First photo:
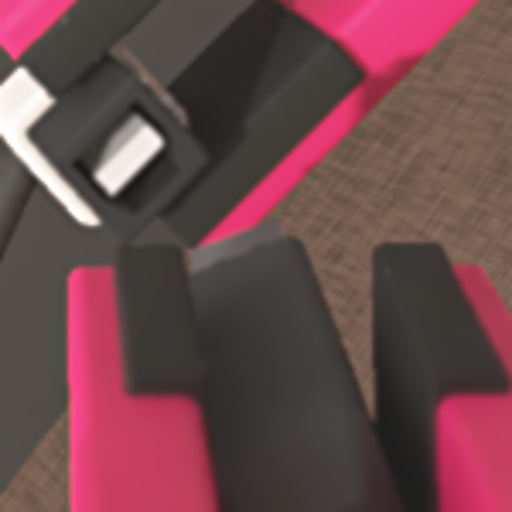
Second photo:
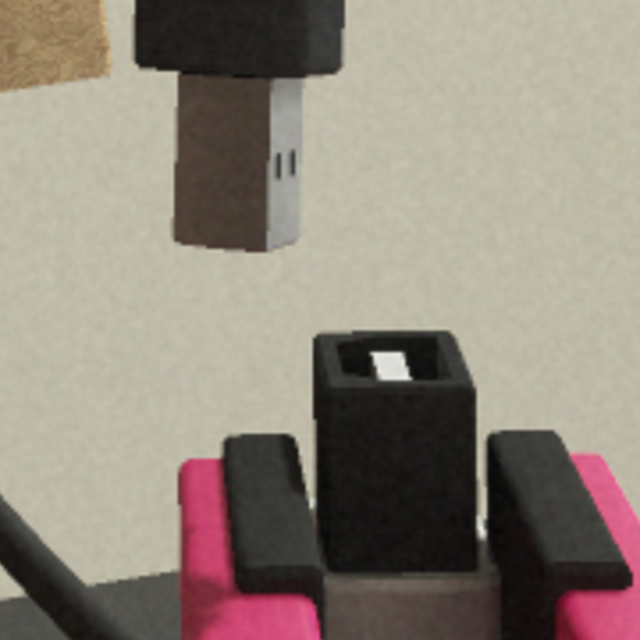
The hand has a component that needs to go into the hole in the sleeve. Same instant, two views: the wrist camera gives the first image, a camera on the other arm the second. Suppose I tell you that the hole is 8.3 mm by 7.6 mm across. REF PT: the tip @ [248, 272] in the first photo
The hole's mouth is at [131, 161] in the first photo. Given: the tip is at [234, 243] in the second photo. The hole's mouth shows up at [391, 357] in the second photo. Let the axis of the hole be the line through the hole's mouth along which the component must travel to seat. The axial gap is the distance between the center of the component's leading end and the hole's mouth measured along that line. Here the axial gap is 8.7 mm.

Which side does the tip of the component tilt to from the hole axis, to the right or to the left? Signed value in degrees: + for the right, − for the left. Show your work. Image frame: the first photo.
Tip at [248, 272]
30 mm back along its center line: [291, 433]
If it were straight, that would be at [368, 389]
The difference has a component of 74.5 px to the left
At about 13.48 px/mm, that's 74.5 / 13.48 = 5.5 mm
Its back end leans asin(5.5 / 30) = 11° that way, so its tip points to the right
=> 11

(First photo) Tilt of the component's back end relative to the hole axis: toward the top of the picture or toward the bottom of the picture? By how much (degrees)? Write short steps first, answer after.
Tip at [248, 272]
30 mm back along its center line: [291, 433]
If it were straight, that would be at [368, 389]
The difference has a component of 41.8 px toward the bottom of the picture
At about 14.56 px/mm, that's 41.8 / 14.56 = 2.9 mm
Its back end leans asin(2.9 / 30) = 6° that way, so its tip points toward the top of the picture
=> 6° down

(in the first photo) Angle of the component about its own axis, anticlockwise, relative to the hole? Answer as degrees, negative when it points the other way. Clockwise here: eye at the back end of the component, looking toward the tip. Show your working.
Across its tip, its midline runs from [205, 289] to [292, 255]
Matched to the hole, that would run from [213, 303] to [283, 241]
So it's rolled about 21° clockwise
=> -21

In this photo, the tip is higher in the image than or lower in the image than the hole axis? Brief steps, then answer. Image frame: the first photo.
Tip at [248, 272], hole at [131, 161]
Gap along the axis ≈ 8.7 mm
Pushed straight in, it lands at [220, 245]
Its miss has a component of 87.6 px toward the bottom of the picture
Scale that way ≈ 11.48 px/mm
Offset = 87.6 / 11.48 = 7.6 mm
=> Lower
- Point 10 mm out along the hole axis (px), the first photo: [158, 188]
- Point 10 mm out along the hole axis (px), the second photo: [389, 219]
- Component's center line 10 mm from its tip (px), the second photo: [238, 100]
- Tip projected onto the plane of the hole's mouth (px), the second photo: [236, 364]

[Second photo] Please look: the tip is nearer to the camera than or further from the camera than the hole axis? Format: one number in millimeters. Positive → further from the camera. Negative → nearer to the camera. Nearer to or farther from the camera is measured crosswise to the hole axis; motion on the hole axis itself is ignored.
-1.7

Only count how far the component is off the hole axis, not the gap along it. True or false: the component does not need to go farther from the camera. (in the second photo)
False
